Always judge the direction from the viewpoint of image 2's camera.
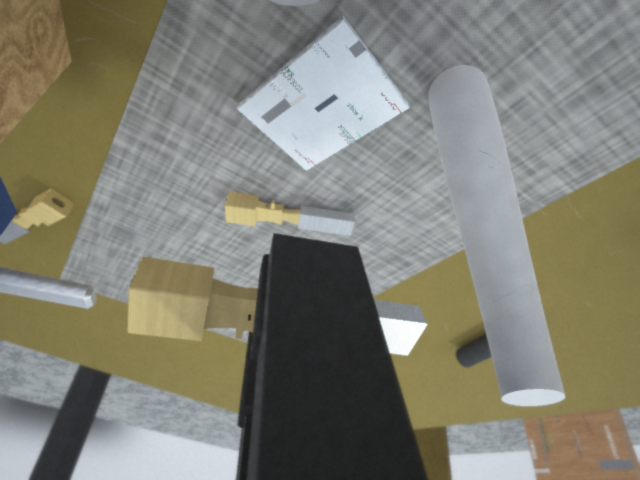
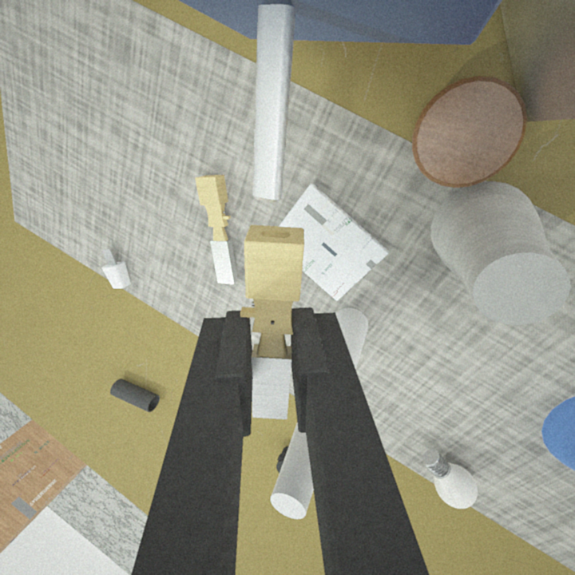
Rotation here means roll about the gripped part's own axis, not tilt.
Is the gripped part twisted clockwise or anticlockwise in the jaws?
Clockwise
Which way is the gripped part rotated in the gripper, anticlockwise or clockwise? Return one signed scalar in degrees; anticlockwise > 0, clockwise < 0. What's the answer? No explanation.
-6
